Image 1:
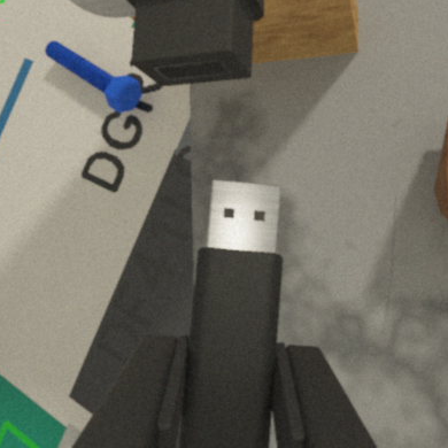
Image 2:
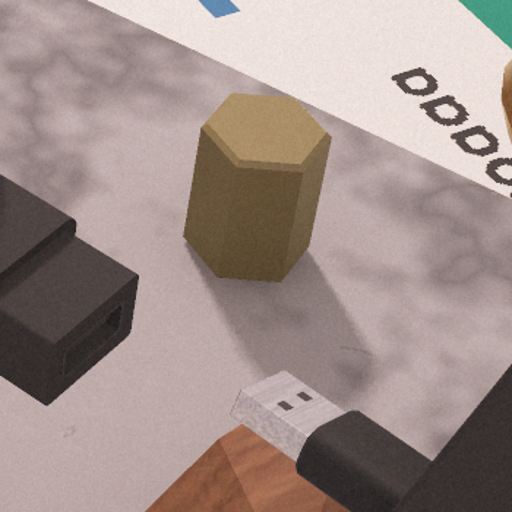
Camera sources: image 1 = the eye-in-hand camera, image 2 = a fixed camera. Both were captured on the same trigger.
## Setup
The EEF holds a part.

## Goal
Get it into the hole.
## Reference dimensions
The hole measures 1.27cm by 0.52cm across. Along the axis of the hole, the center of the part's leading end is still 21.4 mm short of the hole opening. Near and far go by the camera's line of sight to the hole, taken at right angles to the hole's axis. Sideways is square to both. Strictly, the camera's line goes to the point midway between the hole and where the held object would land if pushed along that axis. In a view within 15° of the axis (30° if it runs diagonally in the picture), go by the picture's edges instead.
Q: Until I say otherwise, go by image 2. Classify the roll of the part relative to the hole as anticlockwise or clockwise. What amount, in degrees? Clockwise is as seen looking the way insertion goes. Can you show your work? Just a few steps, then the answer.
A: Across its tip, its midline runs from (251, 404) to (262, 378)
Matched to the hole, that would run from (254, 402) to (259, 380)
So it's rolled about 20° clockwise
Answer: Clockwise, 20°

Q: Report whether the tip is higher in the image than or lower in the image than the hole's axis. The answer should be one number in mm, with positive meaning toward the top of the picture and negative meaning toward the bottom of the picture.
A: +6.2

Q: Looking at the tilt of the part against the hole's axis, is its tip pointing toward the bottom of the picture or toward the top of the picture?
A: Up

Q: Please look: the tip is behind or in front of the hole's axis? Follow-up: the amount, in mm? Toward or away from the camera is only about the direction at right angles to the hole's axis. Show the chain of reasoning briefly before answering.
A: Image 2: tip at (256, 391), hole at (92, 339)
Image 1: tip at (246, 183), hole at (192, 70)
Let g be the gap along the axis, d the offset away from image 2's camera, and s the offset downward in image 2
s ≈ -6.2 mm
In image 2 it looks 23.3 mm out along the axis: 0.93 g + 0.38 d = 23.3
In image 1 it looks 10.9 mm across the axis (right is positive): 0.92 d - 0.4 s = 10.9
Solving: g = 21.3 mm, d = 9.2 mm
Answer: Behind, 9.2 mm

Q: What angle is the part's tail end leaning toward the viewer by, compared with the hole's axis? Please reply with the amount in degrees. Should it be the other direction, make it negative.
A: +1

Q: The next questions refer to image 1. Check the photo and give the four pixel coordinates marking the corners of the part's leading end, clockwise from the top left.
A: (212, 178), (281, 185), (278, 187), (213, 182)

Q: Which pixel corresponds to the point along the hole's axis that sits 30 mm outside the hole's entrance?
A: (183, 228)

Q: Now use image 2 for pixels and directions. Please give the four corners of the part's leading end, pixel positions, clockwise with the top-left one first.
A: (240, 388), (284, 368), (273, 394), (228, 415)

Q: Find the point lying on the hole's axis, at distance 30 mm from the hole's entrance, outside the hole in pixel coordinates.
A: (267, 451)

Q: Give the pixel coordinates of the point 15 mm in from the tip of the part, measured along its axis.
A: (342, 452)

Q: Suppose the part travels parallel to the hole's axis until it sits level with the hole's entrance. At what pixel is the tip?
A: (135, 315)

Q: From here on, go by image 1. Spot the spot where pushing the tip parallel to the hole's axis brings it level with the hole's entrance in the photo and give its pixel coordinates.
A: (250, 70)

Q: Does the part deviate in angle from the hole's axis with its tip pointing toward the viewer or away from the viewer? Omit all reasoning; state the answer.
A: Toward

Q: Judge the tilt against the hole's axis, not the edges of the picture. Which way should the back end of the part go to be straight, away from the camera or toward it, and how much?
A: Toward the camera, 2 degrees.
